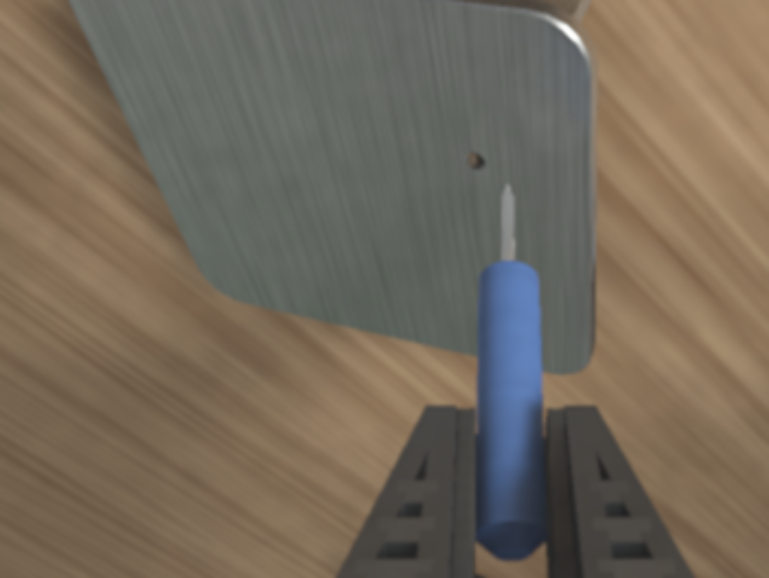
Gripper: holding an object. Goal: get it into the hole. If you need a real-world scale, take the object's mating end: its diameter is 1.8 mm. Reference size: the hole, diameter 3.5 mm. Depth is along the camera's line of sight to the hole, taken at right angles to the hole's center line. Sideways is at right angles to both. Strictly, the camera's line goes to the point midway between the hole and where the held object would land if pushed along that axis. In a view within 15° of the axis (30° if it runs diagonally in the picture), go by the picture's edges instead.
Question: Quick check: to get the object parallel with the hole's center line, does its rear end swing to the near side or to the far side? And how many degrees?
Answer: far side, 7.0°
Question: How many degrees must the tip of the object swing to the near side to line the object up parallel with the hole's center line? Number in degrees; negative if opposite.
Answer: +7.0
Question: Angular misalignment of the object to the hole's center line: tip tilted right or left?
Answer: left
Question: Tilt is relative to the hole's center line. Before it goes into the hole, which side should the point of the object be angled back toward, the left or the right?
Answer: It should be angled back toward the right.
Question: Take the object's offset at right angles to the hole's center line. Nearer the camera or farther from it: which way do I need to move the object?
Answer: Farther from it.
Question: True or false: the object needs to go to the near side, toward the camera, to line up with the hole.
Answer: False
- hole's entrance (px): (475, 161)
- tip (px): (507, 185)
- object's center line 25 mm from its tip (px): (508, 316)
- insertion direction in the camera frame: [0.33, -0.76, 0.56]
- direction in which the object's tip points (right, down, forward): [0.00, -0.80, 0.60]
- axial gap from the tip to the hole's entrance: 5 mm
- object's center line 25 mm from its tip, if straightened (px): (446, 308)
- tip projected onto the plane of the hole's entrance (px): (518, 161)
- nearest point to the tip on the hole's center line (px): (462, 184)
